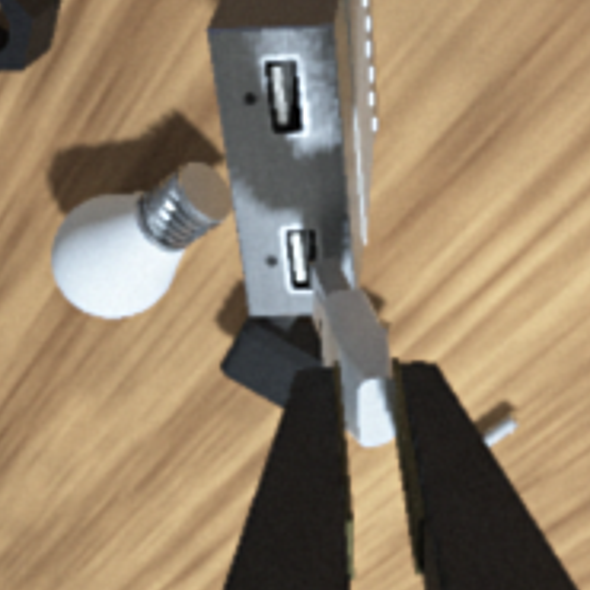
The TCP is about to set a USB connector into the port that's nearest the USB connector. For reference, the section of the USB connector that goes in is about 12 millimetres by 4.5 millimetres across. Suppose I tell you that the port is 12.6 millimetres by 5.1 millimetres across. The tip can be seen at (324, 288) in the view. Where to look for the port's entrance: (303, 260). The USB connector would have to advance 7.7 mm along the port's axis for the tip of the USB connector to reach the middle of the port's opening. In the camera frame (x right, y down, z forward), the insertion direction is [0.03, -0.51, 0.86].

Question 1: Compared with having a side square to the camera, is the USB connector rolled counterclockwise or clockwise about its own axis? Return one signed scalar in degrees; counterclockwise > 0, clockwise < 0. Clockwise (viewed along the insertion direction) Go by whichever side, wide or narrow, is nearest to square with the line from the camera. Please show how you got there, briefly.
Across its tip, its midline runs from (311, 290) to (338, 285)
Square to the camera, that would run from (312, 293) to (337, 282)
So it's rolled about 16° clockwise
Final answer: -16
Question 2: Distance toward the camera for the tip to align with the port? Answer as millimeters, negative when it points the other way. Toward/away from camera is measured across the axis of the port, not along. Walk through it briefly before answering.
Tip at (324, 288), port at (303, 260)
Gap along the axis ≈ 7.7 mm
Pushed straight in, it lands at (328, 260)
Its miss has a component of 3.5 px toward the camera
Scale that way ≈ 4.78 px/mm
Offset = 3.5 / 4.78 = 0.7 mm
Final answer: -0.7
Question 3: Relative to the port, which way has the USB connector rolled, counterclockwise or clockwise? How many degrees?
Clockwise, 3°
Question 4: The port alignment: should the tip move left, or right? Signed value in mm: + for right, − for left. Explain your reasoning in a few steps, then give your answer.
Tip at (324, 288), port at (303, 260)
Gap along the axis ≈ 7.7 mm
Pushed straight in, it lands at (328, 260)
Its miss has a component of 25.3 px right
Scale that way ≈ 5.89 px/mm
Offset = 25.3 / 5.89 = 4.3 mm
Final answer: -4.3
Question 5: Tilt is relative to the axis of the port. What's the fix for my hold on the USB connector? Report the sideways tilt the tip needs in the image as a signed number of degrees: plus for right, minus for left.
18°
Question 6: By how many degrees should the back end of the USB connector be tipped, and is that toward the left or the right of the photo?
18°, toward the left.
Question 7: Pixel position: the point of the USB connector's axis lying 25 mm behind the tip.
(367, 390)
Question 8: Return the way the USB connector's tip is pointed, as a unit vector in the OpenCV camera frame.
[-0.29, -0.49, 0.82]
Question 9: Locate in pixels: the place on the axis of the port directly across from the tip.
(298, 287)
